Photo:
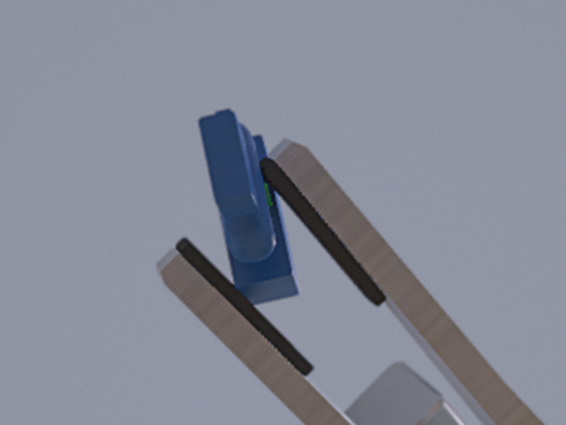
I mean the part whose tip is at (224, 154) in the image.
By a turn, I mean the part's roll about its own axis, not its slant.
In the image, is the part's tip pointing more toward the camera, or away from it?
Toward
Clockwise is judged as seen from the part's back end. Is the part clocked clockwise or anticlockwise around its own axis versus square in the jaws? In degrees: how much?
Anticlockwise, 31.0°
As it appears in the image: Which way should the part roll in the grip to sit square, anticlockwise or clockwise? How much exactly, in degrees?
Anticlockwise, 31.0°
